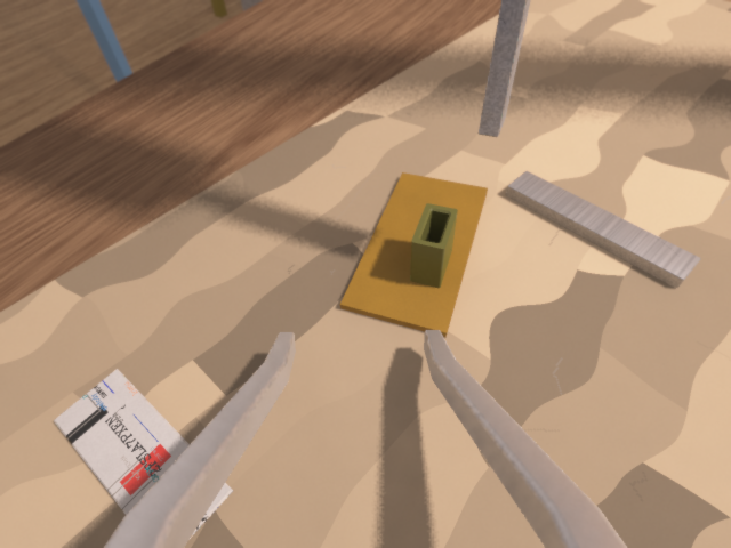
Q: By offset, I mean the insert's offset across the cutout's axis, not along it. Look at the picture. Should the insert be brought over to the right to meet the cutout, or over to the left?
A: left
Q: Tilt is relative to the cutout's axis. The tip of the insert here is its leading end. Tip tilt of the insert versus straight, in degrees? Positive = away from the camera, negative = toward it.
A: -9°
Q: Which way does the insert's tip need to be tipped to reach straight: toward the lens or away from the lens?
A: Away from the lens, by 9°.
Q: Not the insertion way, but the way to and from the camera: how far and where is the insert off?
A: 10 mm too far from the camera
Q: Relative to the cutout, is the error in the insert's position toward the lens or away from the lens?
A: Away from the lens
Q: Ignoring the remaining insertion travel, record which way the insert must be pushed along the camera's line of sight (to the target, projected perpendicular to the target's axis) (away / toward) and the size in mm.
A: Toward, 10 mm
